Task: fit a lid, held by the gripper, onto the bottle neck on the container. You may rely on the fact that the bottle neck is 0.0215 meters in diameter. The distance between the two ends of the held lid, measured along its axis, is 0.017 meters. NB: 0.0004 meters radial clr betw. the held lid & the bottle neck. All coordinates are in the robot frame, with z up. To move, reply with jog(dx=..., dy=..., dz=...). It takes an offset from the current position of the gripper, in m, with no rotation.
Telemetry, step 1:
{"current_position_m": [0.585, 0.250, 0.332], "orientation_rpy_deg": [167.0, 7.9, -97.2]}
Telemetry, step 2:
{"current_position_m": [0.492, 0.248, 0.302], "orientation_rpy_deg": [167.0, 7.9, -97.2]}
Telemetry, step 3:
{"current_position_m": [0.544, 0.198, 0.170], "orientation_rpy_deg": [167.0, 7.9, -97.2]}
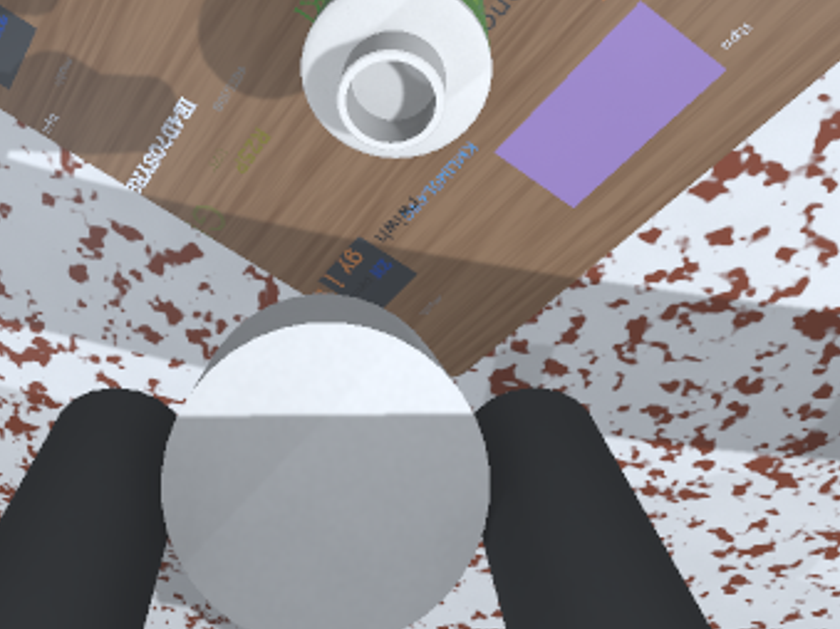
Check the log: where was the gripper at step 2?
[0.492, 0.248, 0.302]
